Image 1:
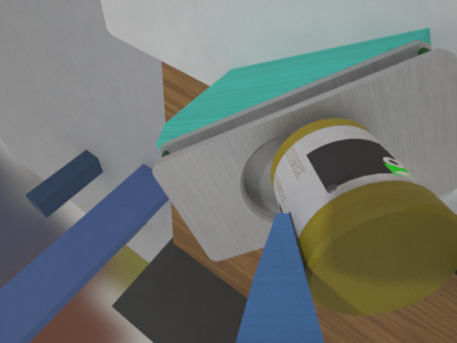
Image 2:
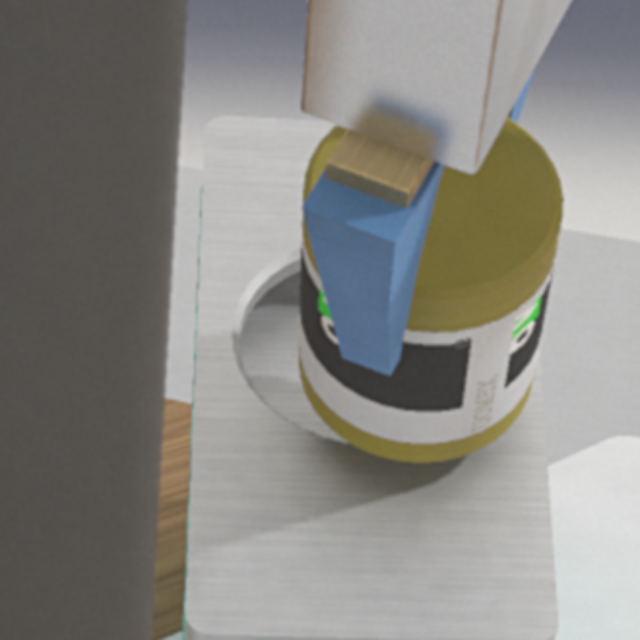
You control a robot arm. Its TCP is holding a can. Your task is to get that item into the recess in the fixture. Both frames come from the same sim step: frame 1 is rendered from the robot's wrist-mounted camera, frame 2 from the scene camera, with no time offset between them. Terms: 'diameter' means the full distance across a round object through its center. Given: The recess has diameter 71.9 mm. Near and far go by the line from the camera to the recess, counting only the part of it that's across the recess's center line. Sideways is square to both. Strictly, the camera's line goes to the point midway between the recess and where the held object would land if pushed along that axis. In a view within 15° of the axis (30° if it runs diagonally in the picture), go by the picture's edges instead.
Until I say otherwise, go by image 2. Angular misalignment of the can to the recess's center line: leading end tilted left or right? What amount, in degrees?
1° right

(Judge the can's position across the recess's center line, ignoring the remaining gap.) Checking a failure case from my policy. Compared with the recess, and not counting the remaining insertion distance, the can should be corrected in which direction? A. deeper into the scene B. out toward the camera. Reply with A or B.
A

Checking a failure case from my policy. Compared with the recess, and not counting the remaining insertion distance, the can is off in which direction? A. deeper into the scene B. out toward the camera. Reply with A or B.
B

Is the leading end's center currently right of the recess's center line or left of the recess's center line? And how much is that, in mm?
15 mm right

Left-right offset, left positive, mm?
-15 mm

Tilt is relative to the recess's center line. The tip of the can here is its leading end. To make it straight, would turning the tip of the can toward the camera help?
Yes

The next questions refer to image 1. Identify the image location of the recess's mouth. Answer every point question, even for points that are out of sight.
(297, 183)

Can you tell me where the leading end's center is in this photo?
(323, 166)

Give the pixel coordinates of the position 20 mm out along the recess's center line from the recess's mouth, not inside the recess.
(303, 201)

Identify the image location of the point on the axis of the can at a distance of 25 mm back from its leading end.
(338, 191)

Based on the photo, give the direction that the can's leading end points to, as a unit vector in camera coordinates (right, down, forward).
[-0.08, -0.54, 0.84]

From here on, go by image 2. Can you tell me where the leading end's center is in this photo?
(416, 367)

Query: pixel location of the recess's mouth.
(366, 338)

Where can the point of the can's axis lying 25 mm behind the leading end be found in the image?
(421, 314)

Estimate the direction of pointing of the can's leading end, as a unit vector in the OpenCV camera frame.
[-0.11, 0.52, 0.85]

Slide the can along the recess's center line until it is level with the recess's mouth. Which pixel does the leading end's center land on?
(412, 390)

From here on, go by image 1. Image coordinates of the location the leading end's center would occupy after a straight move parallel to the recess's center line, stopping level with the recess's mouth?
(318, 158)

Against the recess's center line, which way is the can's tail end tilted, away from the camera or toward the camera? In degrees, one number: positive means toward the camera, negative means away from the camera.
-2
